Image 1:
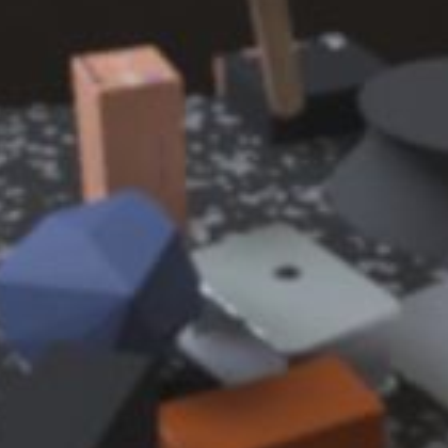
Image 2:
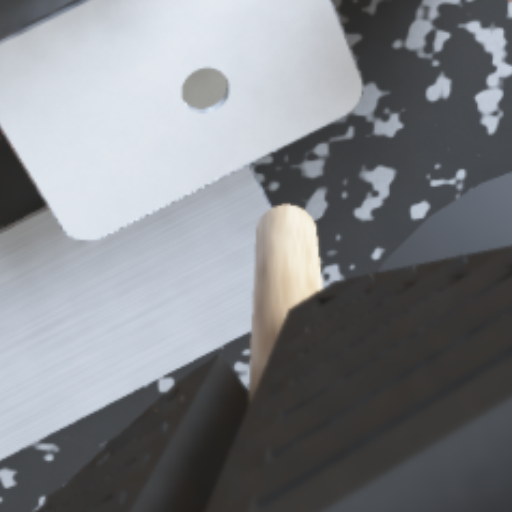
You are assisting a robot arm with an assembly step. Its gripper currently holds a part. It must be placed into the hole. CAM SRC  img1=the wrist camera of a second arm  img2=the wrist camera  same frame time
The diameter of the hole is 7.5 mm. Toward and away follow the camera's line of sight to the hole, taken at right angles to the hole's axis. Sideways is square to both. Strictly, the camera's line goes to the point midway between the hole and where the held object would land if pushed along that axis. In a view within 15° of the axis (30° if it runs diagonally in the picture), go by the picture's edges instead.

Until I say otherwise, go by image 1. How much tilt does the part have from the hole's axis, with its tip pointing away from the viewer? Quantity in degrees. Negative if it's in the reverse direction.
+18

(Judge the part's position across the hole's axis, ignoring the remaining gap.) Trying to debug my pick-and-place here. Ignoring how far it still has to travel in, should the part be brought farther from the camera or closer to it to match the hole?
Farther

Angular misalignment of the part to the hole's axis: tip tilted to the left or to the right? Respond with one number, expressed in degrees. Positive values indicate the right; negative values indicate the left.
+8

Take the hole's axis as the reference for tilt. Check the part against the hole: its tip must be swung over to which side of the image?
Left

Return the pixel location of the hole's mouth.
(287, 273)

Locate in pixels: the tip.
(286, 105)

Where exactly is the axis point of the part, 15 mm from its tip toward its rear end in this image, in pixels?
(278, 55)

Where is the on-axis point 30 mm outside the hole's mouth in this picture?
(287, 165)

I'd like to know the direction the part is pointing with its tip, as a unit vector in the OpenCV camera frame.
[0.13, 0.64, 0.76]

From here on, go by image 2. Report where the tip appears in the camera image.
(286, 233)

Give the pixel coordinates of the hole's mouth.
(205, 90)

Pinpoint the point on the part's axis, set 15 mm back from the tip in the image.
(287, 276)

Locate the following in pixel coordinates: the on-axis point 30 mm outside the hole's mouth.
(257, 177)

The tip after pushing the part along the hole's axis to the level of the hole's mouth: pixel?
(200, 88)

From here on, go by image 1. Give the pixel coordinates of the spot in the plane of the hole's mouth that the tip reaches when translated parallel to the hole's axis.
(286, 274)

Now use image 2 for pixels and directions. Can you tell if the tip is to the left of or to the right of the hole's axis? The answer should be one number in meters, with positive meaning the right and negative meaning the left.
0.000
